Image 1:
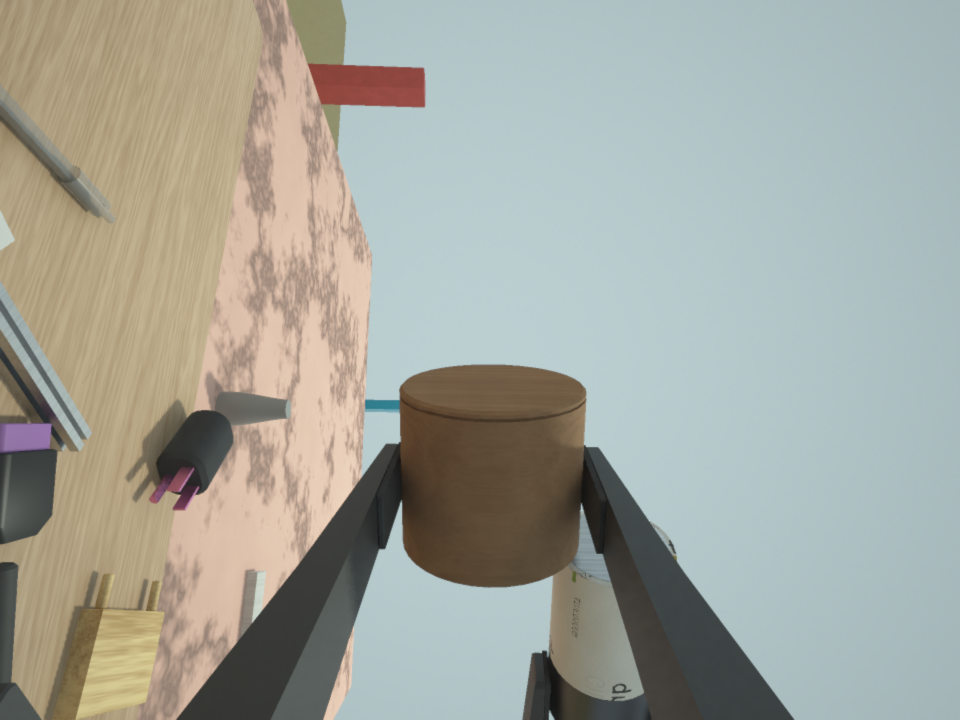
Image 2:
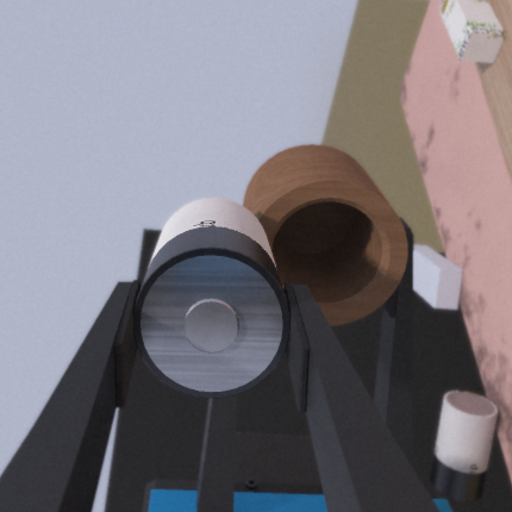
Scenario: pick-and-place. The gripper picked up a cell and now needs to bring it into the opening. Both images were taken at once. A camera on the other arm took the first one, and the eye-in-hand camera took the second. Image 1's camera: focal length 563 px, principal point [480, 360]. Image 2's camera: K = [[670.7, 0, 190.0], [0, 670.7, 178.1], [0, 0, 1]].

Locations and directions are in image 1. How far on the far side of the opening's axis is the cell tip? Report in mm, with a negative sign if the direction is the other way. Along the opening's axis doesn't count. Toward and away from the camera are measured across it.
6.1
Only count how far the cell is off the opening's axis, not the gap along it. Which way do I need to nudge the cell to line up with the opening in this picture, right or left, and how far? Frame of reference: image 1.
Left, 34.0 mm
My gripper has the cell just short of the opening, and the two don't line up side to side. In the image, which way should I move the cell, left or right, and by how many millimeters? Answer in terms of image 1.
Left, 34.0 mm
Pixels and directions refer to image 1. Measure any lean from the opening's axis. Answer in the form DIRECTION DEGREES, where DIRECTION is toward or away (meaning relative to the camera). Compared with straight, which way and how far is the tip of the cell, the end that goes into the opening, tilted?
toward 9
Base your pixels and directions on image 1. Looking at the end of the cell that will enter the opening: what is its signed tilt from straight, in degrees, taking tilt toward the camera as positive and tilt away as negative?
9°
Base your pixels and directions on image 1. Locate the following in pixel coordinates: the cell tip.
[614, 543]
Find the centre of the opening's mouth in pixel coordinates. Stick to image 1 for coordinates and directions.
[490, 534]
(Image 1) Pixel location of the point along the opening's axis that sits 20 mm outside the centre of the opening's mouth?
[489, 599]
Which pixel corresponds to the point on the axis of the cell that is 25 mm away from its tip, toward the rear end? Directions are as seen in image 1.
[607, 612]
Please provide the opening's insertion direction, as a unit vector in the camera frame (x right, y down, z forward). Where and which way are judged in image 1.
[0.01, -0.98, -0.21]
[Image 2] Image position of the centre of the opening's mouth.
[327, 256]
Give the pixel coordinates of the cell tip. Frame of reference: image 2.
[213, 251]
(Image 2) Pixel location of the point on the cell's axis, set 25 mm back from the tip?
[212, 275]
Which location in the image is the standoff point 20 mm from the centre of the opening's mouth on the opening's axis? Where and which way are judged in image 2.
[339, 286]
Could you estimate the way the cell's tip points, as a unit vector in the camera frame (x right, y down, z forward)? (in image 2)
[0.04, -0.14, 0.99]
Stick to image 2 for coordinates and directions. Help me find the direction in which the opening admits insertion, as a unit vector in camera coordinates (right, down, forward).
[0.03, -0.30, 0.95]
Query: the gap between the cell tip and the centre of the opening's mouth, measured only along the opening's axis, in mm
3.1
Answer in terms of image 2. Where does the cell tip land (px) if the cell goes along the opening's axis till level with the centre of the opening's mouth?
[213, 247]
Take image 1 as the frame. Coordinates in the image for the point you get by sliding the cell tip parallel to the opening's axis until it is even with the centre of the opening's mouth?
[615, 533]
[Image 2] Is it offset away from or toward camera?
Toward
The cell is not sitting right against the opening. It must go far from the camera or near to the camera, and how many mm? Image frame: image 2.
Far from the camera, by 9.4 mm.
